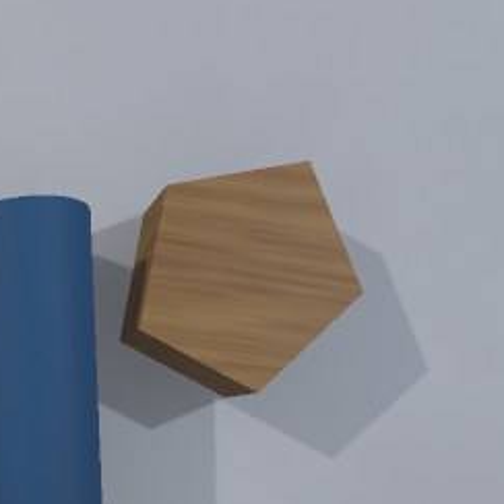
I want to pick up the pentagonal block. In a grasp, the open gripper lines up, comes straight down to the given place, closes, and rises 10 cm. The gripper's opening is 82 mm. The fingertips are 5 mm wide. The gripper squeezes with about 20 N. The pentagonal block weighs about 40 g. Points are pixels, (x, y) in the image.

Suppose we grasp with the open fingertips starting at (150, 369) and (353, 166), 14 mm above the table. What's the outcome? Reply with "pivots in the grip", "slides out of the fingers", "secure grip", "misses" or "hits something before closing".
secure grip
